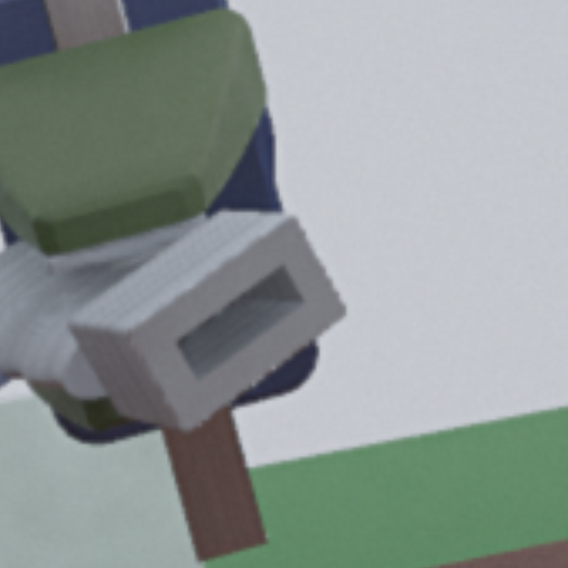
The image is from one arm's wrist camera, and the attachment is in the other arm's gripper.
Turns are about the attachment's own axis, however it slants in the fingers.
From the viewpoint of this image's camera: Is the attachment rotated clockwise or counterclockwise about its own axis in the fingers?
counterclockwise

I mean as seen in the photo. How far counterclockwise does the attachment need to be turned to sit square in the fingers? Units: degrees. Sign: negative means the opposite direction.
-16

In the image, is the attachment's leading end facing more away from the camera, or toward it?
toward
